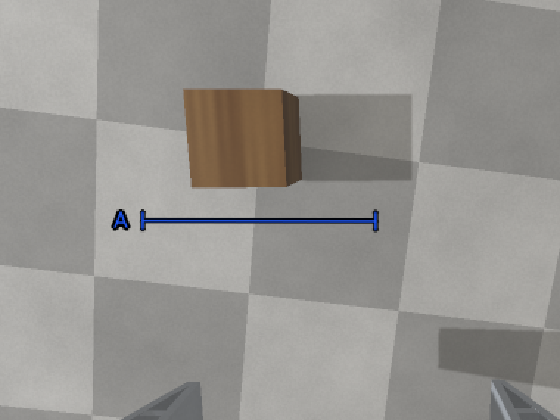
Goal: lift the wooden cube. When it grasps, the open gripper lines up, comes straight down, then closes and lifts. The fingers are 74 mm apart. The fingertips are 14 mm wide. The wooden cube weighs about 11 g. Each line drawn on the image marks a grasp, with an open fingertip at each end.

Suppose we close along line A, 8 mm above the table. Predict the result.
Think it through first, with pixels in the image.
Open fingertips: [142, 220] and [375, 220]
Way in: clear.
Between the pads: nothing. They close 5 mm to the side of it.
Answer: The fingers miss it, and close on air.
